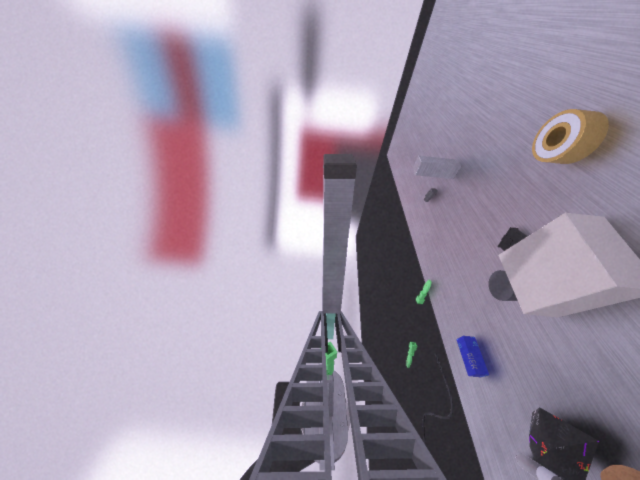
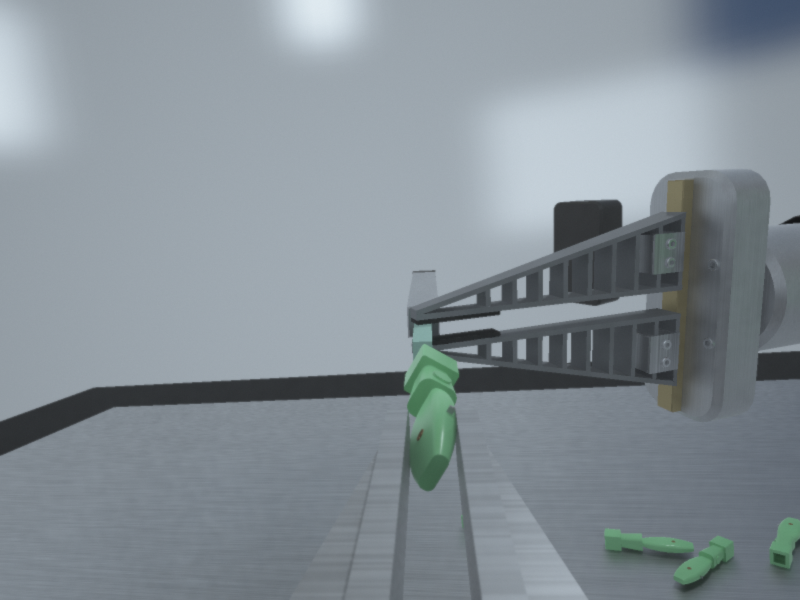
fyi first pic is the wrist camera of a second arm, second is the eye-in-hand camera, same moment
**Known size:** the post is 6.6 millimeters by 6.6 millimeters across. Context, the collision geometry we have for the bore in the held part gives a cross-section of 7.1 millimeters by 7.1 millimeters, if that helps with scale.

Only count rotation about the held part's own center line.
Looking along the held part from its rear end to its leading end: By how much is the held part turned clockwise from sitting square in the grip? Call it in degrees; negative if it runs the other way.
+31
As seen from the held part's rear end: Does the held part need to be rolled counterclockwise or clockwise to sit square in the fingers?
counterclockwise
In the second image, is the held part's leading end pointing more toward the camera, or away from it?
away
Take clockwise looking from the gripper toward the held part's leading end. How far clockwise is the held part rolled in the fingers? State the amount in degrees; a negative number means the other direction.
+31
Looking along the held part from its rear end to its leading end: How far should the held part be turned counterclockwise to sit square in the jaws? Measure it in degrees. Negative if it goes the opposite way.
+31
